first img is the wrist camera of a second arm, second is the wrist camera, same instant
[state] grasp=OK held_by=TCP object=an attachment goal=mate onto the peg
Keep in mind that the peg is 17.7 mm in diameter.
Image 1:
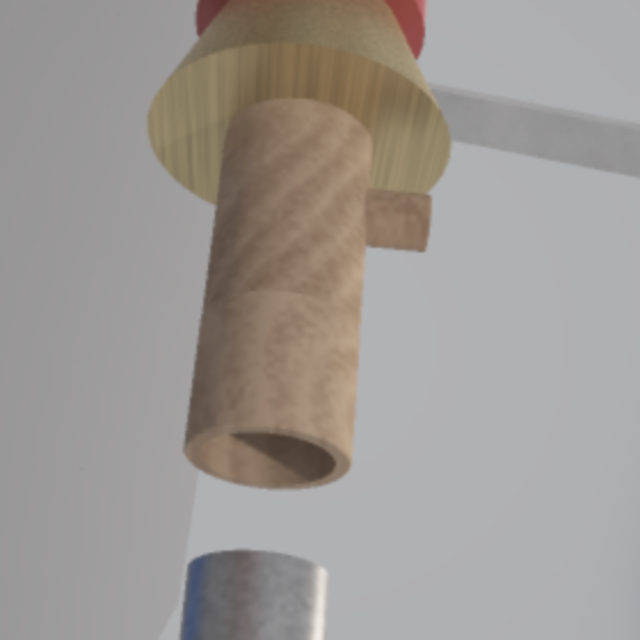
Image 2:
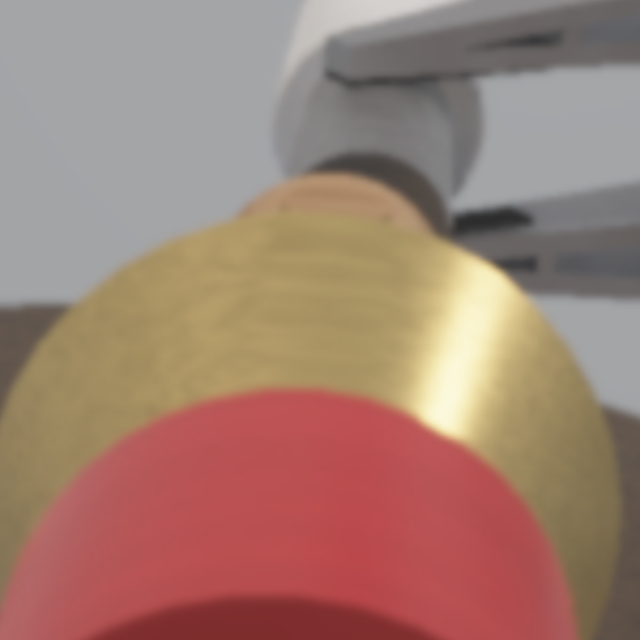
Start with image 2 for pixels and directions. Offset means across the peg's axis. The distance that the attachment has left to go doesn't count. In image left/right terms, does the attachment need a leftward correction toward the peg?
No

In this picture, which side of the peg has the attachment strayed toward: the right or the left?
It has strayed toward the left.

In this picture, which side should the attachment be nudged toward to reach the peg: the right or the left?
It should be nudged toward the right.
